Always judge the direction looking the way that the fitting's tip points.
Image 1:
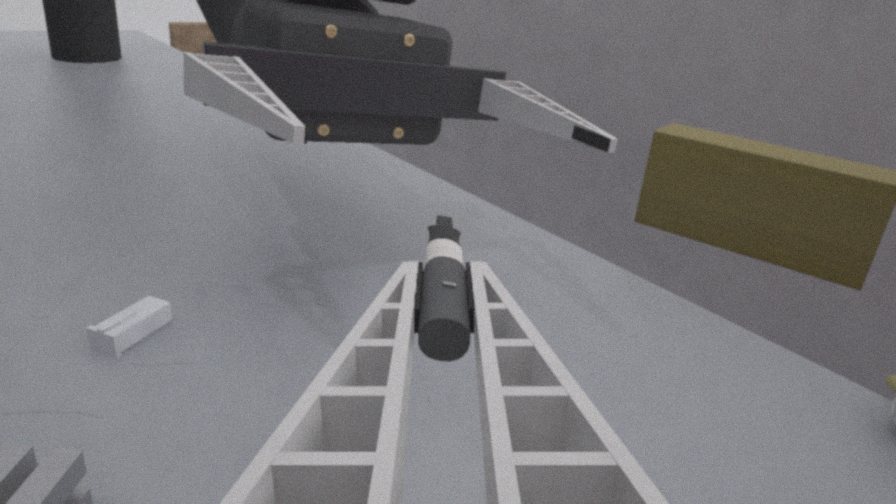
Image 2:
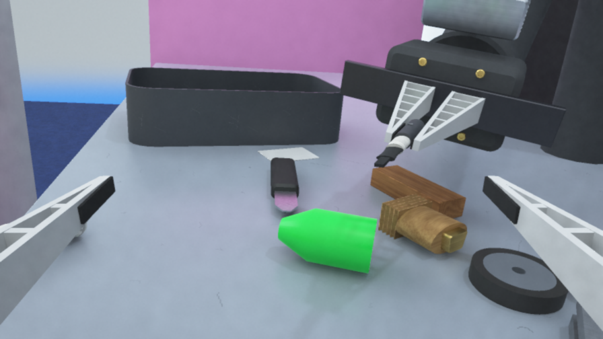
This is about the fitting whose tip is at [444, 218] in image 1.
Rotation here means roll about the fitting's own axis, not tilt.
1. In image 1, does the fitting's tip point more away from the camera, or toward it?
away
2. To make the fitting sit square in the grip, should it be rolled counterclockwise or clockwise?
counterclockwise
